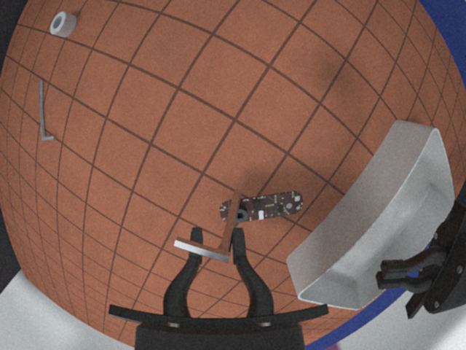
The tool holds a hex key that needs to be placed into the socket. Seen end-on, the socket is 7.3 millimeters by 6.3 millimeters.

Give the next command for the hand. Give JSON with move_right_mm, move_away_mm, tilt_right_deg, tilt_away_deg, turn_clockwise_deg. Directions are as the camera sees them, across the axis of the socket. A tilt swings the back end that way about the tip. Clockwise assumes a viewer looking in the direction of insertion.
{"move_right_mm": -0.5, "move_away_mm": 27.8, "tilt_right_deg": 8, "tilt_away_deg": -1, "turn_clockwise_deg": -22}
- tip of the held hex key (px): [238, 191]
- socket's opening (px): [239, 216]
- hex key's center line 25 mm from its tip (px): [234, 207]
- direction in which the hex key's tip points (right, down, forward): [0.12, -0.38, 0.92]
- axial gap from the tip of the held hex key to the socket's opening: 4 mm
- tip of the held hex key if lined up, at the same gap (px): [240, 218]
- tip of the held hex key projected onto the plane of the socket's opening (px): [237, 189]
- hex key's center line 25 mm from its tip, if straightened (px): [239, 206]
